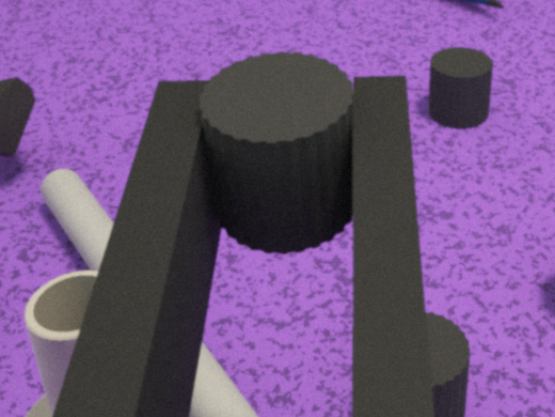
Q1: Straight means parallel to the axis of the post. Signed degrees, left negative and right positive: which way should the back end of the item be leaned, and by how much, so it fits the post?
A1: +2.2°
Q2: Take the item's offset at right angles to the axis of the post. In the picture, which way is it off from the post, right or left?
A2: right
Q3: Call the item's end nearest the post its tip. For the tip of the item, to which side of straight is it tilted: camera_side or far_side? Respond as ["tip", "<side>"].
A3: ["tip", "far_side"]
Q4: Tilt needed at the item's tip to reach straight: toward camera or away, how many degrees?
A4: Toward, 4.1°
